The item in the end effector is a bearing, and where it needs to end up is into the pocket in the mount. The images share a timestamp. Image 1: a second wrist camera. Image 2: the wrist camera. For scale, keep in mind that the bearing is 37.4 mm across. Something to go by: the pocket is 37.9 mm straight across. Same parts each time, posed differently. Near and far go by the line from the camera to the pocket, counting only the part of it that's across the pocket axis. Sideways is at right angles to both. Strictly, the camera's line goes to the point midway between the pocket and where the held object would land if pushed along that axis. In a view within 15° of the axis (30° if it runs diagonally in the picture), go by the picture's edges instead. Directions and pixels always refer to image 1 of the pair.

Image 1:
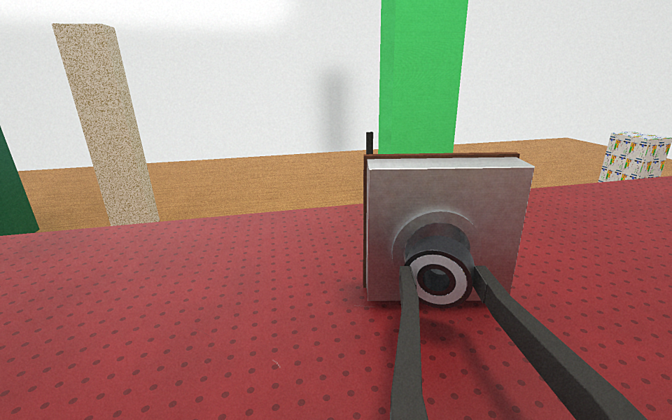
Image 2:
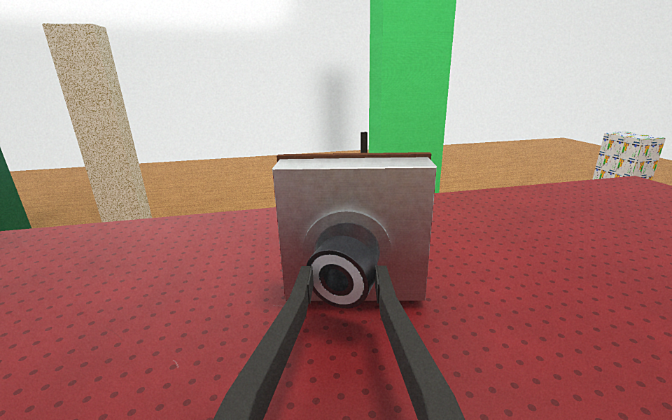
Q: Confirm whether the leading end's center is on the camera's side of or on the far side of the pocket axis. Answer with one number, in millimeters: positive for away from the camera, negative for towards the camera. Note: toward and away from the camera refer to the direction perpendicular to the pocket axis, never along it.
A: 3
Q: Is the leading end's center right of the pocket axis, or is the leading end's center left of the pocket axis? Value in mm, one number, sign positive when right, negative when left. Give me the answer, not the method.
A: -1
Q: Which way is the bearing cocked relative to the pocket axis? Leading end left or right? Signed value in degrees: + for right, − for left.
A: 20
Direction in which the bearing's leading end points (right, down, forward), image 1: [0.38, -0.38, 0.84]

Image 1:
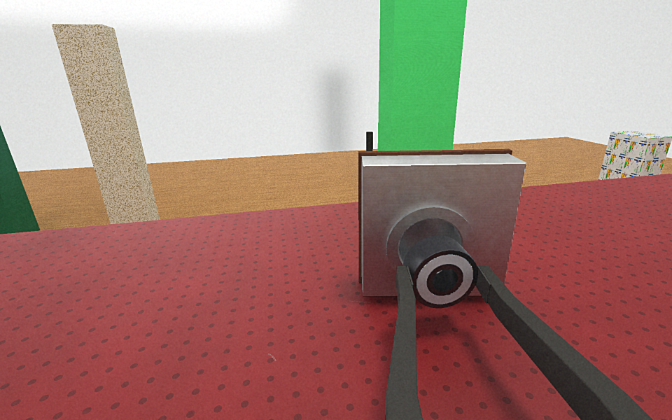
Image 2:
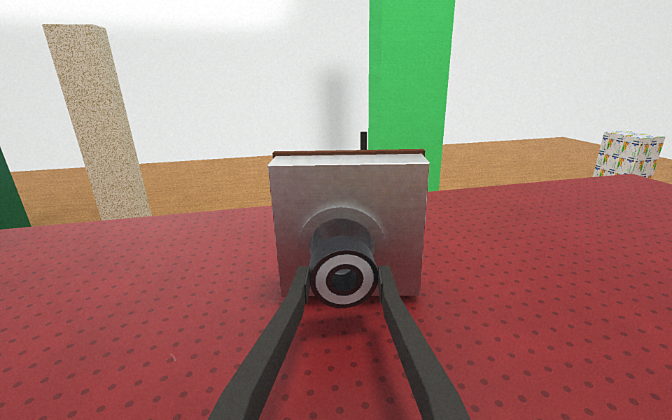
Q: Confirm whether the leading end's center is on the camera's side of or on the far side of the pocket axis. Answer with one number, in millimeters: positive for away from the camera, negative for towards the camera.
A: 4
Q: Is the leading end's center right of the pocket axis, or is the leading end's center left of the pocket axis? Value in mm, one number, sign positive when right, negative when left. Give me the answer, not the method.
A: -2
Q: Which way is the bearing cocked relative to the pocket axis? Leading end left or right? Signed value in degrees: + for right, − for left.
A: -7
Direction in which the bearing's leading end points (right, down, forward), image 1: [-0.11, -0.37, 0.92]

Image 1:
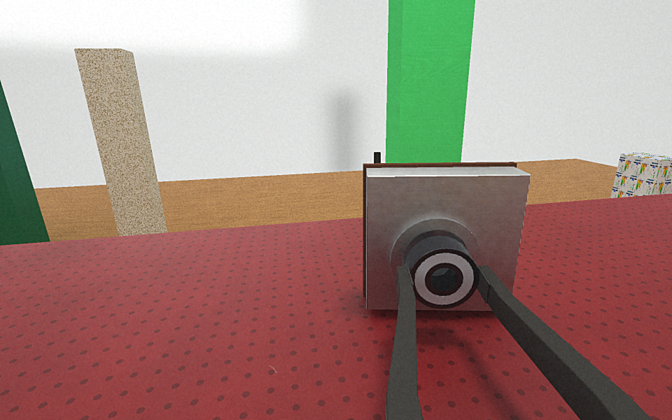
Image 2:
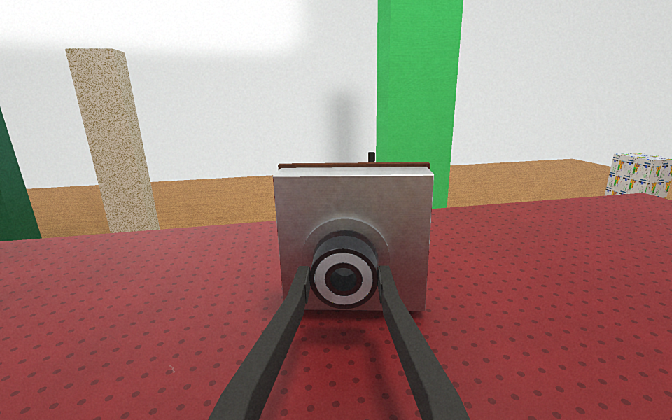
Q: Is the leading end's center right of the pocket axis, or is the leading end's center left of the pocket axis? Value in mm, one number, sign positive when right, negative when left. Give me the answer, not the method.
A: 0
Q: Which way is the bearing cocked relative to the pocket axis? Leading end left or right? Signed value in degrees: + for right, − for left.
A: 0
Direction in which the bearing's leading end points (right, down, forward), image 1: [0.05, -0.31, 0.95]

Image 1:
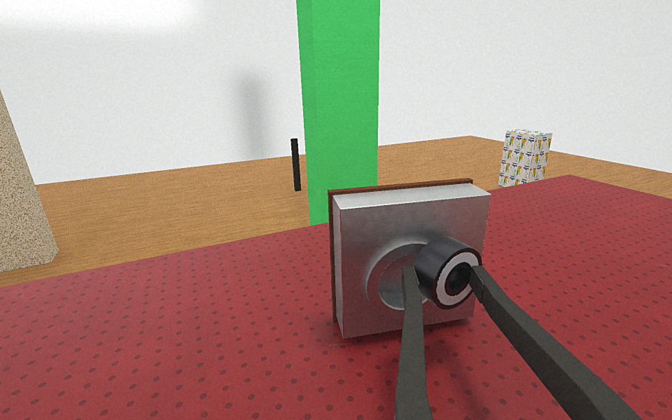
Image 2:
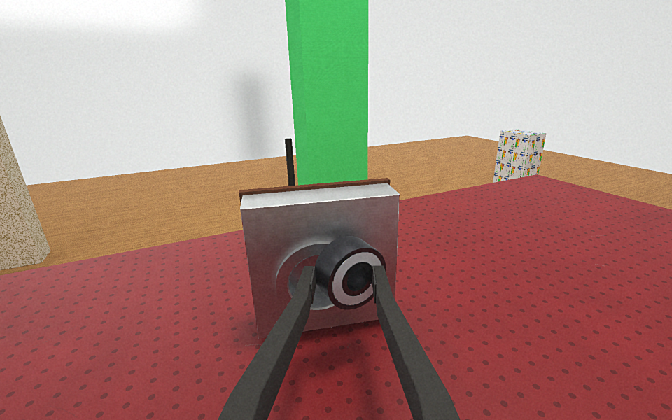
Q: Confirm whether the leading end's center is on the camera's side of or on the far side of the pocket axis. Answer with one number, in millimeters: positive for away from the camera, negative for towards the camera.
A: -4
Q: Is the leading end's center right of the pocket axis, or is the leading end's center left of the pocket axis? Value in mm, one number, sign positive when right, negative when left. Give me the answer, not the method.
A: 19
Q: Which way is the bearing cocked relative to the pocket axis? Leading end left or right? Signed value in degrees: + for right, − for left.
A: -14
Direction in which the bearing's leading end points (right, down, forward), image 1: [-0.49, -0.29, 0.82]

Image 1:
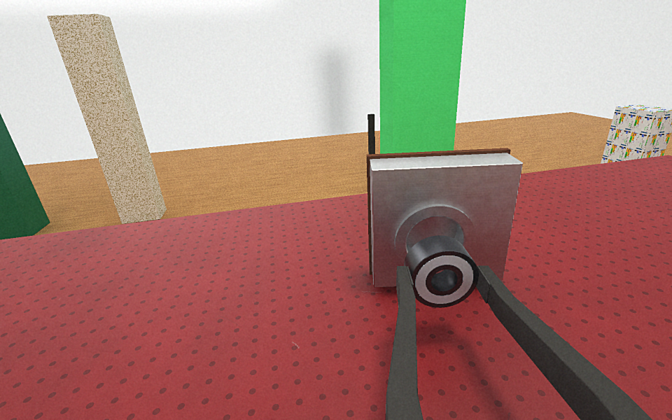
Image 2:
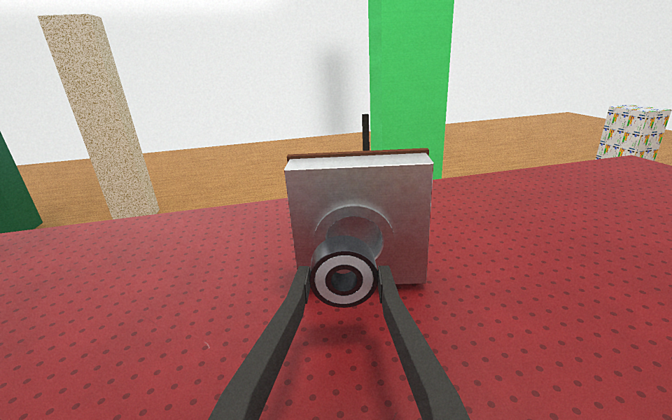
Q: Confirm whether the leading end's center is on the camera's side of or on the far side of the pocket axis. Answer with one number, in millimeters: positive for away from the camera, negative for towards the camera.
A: -5
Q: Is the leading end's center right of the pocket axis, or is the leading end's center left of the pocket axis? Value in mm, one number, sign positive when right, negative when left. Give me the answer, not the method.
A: -5
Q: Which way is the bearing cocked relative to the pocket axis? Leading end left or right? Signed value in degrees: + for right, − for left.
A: -3
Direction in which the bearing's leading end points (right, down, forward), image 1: [-0.03, -0.40, 0.92]

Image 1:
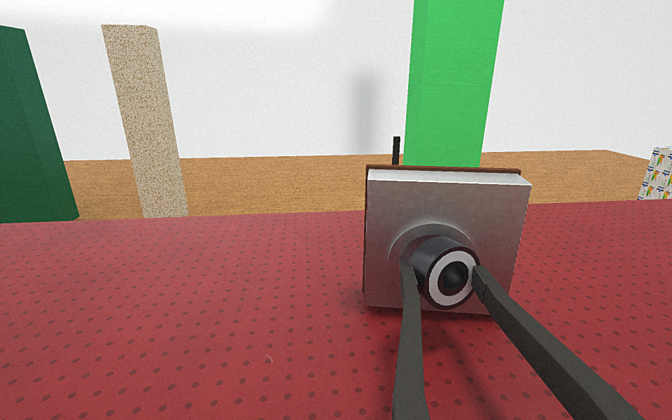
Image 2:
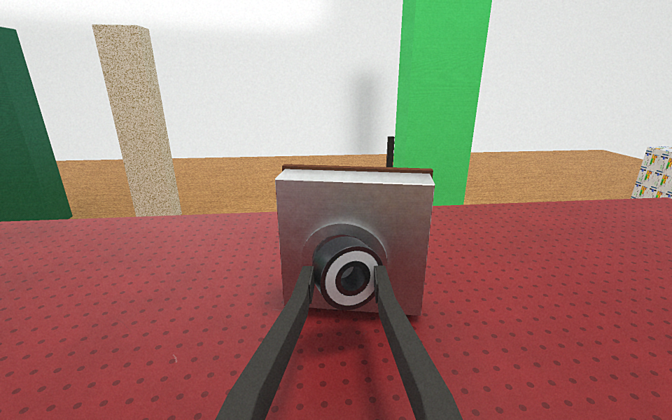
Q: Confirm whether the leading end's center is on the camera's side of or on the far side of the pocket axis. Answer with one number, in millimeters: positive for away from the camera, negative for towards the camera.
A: -3
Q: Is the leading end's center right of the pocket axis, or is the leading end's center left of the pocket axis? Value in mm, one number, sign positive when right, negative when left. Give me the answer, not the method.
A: 1
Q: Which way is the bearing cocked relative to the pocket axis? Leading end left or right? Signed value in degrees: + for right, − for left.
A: -28
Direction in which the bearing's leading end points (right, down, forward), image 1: [-0.35, -0.22, 0.91]
